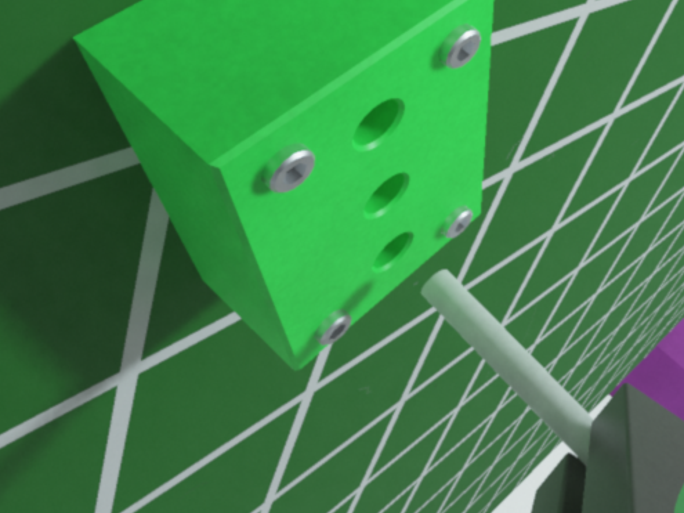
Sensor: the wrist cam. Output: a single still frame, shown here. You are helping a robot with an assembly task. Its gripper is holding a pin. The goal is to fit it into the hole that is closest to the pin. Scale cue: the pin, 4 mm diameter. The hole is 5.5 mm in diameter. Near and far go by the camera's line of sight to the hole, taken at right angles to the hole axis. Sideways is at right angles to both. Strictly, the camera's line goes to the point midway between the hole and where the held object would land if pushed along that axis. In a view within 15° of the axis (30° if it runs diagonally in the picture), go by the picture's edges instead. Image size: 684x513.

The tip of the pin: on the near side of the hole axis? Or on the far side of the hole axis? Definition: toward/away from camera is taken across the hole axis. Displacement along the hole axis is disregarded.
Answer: far side

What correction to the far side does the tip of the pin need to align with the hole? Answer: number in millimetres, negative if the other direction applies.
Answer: -1.2

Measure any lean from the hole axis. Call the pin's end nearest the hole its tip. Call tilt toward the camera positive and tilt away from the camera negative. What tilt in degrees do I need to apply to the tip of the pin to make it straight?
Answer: +2°

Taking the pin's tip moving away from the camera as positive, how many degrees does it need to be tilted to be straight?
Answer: -2°

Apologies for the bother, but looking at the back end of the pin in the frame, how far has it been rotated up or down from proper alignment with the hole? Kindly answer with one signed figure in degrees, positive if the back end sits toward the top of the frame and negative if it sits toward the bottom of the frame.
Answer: -3°

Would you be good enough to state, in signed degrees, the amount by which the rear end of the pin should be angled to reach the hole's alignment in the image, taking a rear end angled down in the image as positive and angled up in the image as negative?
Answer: -3°

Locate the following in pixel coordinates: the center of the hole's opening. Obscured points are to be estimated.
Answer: (393, 252)

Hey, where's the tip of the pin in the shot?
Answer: (434, 282)

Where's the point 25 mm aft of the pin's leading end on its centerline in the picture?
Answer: (583, 435)

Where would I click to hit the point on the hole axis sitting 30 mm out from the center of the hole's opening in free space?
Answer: (582, 423)

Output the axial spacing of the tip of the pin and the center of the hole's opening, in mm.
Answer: 5.9 mm
